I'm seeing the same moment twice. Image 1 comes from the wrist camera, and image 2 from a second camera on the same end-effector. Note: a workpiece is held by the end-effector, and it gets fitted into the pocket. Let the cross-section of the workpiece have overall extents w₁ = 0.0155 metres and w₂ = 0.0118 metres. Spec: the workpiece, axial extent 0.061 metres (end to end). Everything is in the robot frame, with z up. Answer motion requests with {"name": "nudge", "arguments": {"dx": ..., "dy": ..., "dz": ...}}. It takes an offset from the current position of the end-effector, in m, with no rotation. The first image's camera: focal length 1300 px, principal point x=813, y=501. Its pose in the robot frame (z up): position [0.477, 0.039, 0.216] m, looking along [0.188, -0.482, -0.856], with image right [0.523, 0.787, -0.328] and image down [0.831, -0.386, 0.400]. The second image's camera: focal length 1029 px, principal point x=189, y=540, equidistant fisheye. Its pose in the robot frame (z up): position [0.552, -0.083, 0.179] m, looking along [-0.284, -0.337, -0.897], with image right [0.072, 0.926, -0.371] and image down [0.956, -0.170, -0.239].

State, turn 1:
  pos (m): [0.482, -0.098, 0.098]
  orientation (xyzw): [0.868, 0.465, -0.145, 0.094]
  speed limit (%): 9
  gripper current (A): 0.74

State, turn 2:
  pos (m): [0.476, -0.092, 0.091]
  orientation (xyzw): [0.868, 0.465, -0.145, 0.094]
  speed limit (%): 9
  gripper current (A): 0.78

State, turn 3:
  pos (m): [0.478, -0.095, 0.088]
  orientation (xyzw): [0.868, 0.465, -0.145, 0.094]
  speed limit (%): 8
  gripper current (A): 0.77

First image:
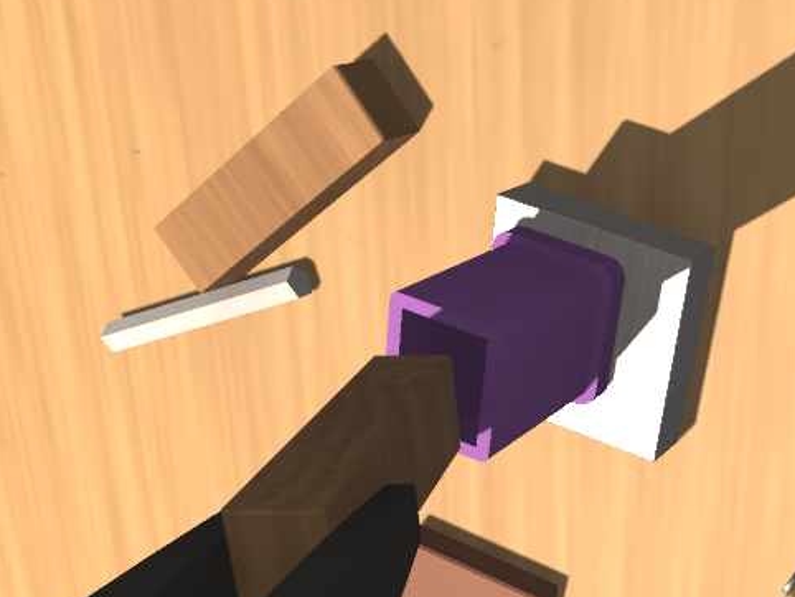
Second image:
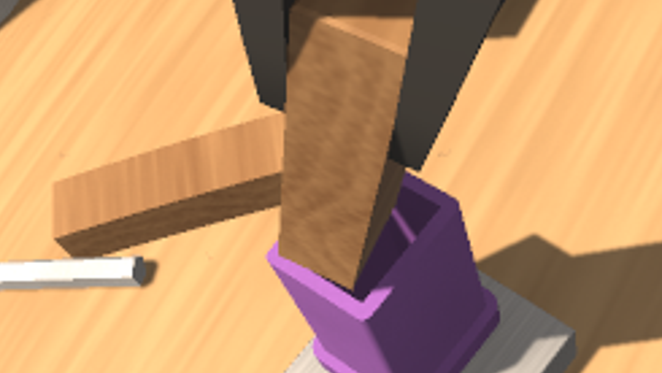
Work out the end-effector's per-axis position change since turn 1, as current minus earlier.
[-0.004, 0.003, -0.010]
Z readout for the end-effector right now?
0.088
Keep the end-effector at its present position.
{"name": "nudge", "arguments": {"dx": 0.000, "dy": 0.000, "dz": 0.000}}
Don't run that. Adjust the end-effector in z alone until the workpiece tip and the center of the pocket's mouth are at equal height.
{"name": "nudge", "arguments": {"dx": 0.000, "dy": 0.000, "dz": -0.004}}
